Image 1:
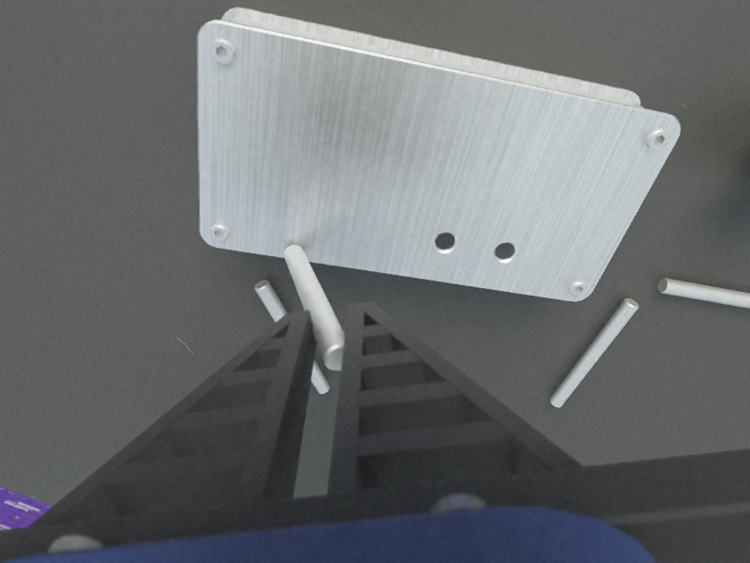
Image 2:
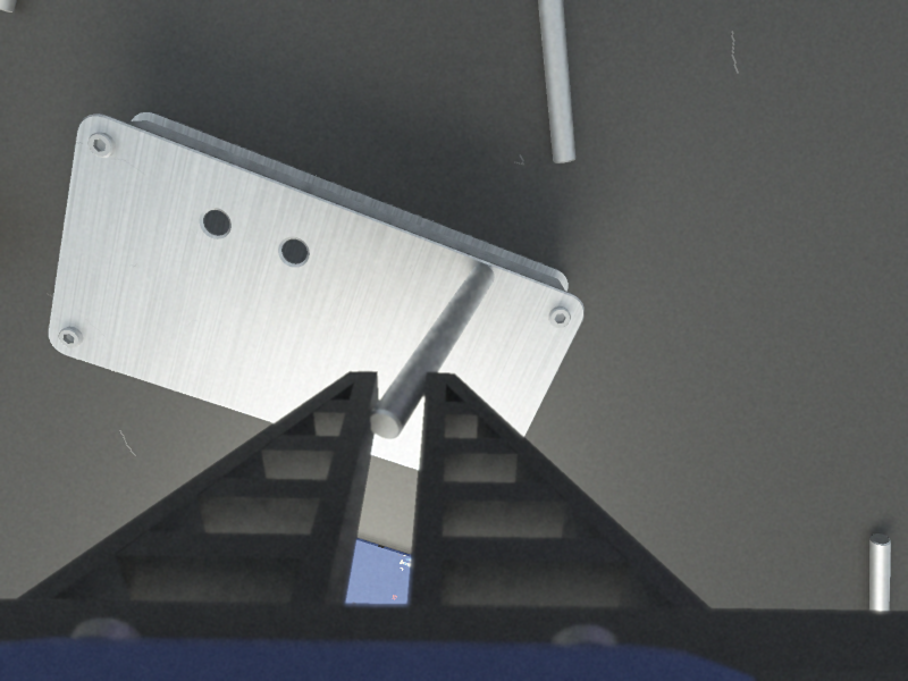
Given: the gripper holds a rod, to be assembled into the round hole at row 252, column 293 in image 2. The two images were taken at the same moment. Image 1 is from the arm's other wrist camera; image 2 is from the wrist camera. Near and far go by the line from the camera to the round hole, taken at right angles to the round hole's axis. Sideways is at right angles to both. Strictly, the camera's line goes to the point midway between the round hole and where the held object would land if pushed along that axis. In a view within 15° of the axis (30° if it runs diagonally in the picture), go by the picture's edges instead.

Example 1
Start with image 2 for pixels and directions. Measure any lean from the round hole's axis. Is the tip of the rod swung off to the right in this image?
Yes.

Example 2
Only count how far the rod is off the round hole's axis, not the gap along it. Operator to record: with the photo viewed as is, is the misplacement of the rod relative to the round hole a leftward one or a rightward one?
Rightward

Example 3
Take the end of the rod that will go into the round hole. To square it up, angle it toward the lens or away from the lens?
Away from the lens

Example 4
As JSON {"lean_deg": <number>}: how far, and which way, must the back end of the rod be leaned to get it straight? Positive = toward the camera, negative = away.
{"lean_deg": 14.9}

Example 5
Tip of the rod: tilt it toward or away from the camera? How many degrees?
Away, 14.9°
